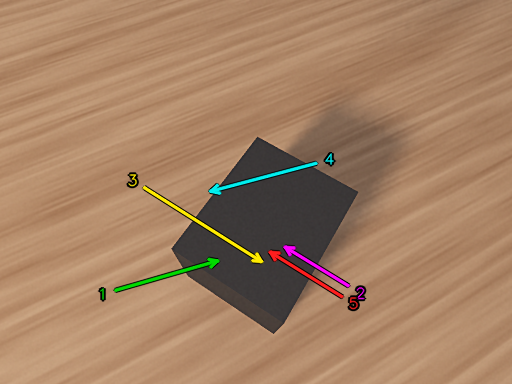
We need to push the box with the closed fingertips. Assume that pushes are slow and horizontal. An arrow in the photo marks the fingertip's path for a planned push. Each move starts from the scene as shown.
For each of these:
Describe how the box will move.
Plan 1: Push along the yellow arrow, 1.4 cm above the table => It slides, and turns counterclockwise by about 30° (seen from above).
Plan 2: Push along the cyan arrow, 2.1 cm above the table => It slides, and turns counterclockwise by about 40° (seen from above).
